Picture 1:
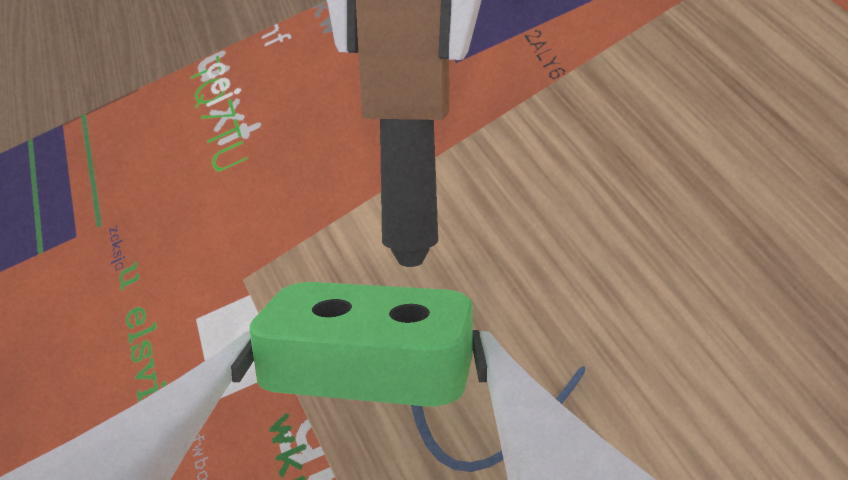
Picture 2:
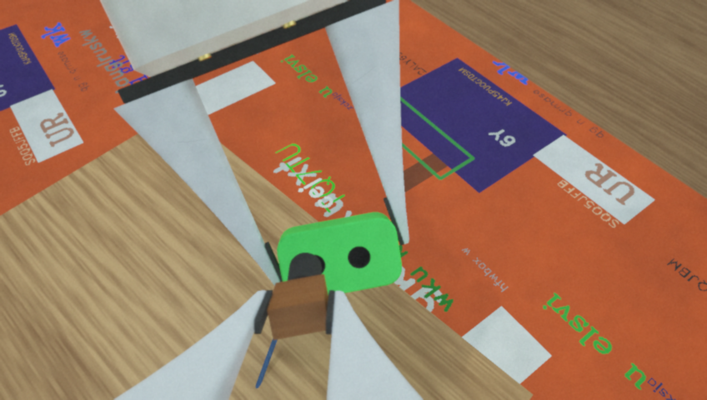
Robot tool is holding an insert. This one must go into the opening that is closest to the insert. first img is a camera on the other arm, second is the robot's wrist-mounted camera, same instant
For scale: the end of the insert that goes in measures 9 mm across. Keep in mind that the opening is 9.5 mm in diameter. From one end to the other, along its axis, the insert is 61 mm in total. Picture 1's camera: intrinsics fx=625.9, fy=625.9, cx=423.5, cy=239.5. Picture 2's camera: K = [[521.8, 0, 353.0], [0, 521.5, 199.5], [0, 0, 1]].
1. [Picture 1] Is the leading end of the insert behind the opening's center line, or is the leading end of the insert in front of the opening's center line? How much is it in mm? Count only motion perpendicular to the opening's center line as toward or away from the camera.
in front, 6.0 mm
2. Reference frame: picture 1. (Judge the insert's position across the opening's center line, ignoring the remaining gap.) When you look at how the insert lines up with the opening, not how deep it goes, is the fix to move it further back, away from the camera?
Yes
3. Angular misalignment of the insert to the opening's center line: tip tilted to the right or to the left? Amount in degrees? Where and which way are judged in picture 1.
left, 1°
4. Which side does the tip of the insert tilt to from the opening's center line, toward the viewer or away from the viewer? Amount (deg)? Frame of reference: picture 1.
0°
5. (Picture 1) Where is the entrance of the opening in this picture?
(409, 312)
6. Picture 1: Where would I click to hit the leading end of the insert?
(410, 262)
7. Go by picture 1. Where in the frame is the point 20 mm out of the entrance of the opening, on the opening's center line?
(406, 239)
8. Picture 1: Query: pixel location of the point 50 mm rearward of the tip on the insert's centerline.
(404, 39)
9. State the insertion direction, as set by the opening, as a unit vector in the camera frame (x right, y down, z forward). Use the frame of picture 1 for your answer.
[0.03, 0.93, 0.36]
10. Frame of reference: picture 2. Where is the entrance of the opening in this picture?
(313, 265)
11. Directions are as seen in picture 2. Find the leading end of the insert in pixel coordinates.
(305, 264)
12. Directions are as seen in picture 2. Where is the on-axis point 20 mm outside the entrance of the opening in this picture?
(313, 279)
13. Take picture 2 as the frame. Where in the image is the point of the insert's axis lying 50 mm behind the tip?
(300, 306)
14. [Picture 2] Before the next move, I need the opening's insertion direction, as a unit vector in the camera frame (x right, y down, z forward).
[-0.06, -0.15, 0.99]
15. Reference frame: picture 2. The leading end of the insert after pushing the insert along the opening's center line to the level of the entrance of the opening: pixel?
(306, 254)
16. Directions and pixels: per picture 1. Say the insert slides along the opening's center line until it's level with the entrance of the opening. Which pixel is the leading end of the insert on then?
(413, 324)
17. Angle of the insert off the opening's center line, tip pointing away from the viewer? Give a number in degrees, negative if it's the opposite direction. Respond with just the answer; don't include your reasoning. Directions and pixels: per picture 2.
0
